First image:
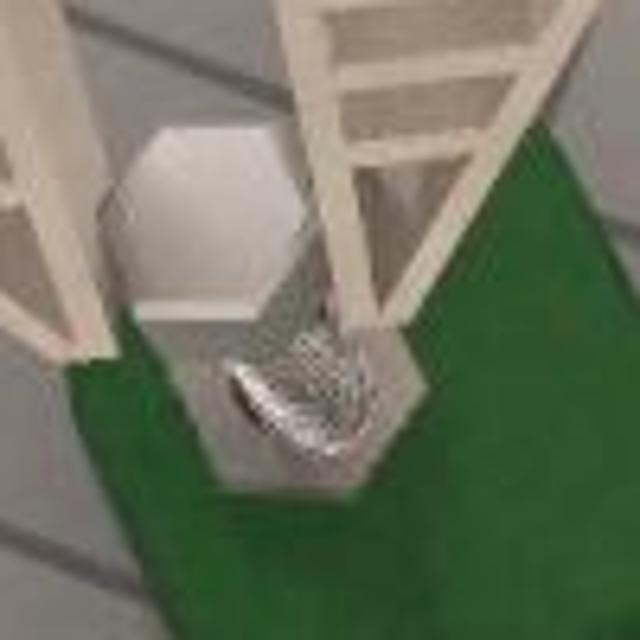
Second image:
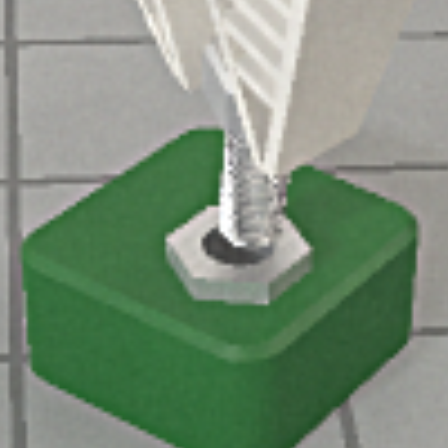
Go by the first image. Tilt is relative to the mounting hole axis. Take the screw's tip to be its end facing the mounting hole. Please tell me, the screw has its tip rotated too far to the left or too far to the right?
Too far to the right.
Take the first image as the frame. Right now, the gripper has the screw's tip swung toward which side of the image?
Right
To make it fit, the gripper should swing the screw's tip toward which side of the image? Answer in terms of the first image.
Left
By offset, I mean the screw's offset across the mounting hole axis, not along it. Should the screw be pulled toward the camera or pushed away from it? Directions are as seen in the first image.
pushed
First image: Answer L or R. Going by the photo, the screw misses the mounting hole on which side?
R
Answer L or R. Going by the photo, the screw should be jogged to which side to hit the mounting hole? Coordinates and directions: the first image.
L
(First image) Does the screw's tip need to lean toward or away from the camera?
It needs to lean away from the camera.
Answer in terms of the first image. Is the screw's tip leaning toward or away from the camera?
It's leaning toward the camera.
